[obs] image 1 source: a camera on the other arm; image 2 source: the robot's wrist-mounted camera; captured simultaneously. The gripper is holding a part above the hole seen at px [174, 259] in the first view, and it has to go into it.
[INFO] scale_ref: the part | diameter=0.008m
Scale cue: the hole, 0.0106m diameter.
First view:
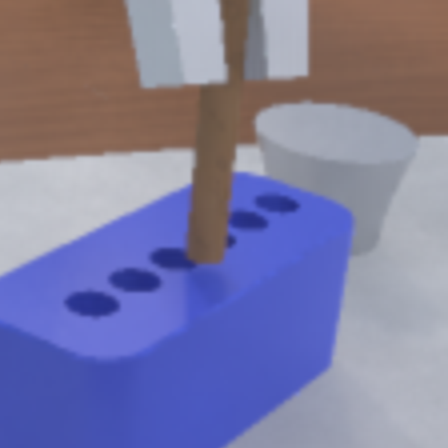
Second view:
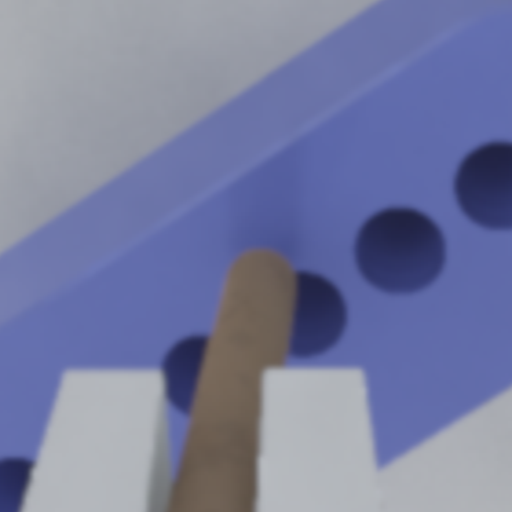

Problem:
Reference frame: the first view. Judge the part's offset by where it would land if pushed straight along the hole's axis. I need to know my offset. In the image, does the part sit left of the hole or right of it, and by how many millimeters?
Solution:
Right of it, 6 mm
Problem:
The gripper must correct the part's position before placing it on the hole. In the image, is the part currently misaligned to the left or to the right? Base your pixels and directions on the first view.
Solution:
To the right
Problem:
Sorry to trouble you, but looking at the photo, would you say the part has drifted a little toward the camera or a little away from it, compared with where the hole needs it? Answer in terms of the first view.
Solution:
toward
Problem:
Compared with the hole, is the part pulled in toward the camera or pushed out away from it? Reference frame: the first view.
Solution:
Pulled in
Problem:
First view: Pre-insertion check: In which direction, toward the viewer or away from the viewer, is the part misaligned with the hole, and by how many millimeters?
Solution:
Toward the viewer, 3 mm
